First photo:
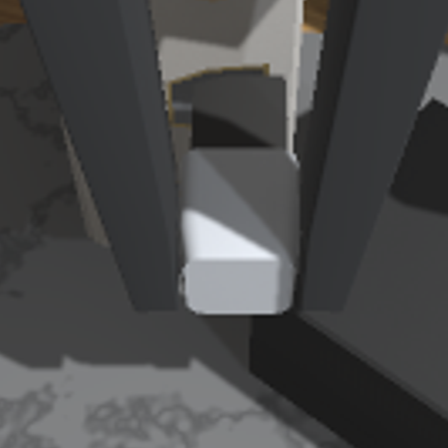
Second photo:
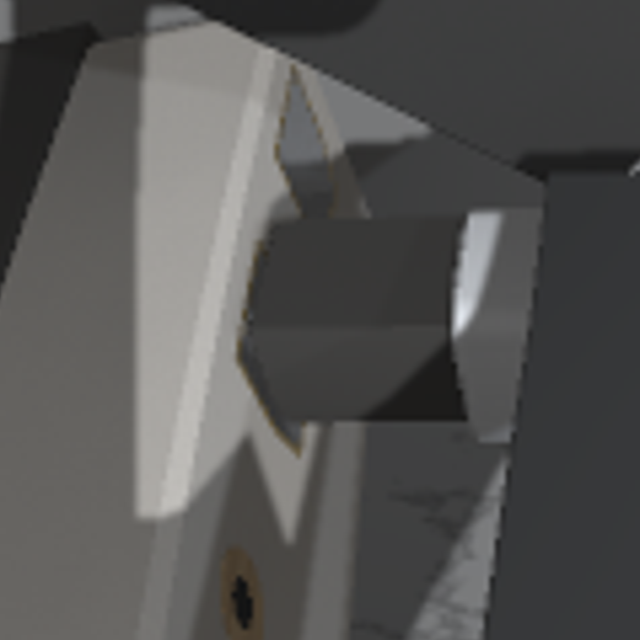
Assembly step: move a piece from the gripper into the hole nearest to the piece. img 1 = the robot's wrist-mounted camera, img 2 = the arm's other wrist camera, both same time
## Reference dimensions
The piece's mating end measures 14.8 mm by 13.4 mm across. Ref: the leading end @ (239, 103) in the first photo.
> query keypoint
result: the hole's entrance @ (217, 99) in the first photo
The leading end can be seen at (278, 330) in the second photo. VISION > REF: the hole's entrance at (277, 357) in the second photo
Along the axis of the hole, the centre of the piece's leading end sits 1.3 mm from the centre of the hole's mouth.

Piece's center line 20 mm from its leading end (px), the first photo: (239, 191)
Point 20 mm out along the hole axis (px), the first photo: (231, 192)
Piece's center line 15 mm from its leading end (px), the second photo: (441, 328)
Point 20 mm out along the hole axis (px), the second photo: (487, 325)
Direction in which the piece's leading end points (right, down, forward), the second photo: [-1.00, 0.02, 0.04]
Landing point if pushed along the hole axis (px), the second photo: (264, 332)
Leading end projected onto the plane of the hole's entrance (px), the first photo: (238, 97)

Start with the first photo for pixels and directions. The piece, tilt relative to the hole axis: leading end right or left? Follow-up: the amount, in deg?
6 degrees right

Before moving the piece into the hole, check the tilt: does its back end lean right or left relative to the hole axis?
Left

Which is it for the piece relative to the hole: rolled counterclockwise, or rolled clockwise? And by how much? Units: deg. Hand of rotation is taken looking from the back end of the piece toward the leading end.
0 degrees

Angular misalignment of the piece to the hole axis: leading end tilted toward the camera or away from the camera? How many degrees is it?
4 degrees away

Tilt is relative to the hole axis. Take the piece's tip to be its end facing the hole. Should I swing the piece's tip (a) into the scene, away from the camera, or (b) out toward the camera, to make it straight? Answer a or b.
b

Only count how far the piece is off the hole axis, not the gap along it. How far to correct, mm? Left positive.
3.4 mm

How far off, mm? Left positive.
-3.4 mm

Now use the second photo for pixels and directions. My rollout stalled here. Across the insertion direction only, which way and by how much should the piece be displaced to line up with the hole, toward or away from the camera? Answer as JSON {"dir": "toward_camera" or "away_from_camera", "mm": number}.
{"dir": "away_from_camera", "mm": 2.4}

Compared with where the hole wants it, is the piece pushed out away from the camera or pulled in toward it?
Pulled in
